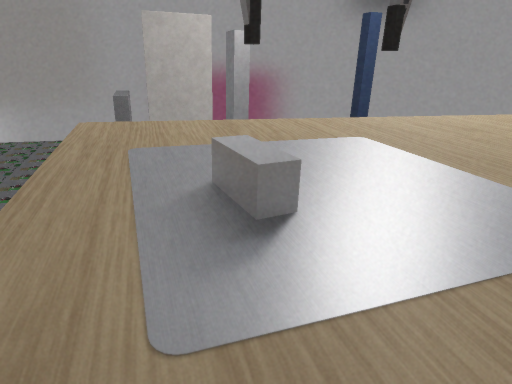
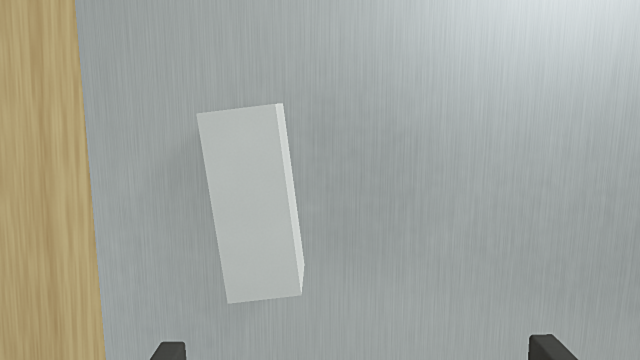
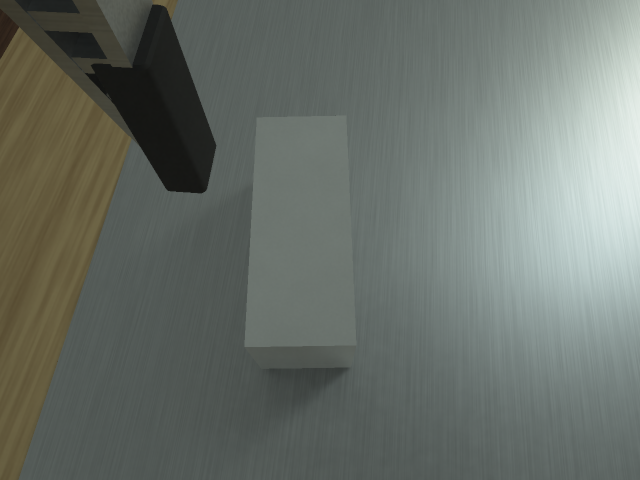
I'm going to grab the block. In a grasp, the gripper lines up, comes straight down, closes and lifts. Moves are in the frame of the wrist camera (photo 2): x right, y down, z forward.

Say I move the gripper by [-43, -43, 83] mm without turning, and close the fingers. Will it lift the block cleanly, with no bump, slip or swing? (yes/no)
yes

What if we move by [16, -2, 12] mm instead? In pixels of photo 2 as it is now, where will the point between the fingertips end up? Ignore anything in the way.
[399, 335]
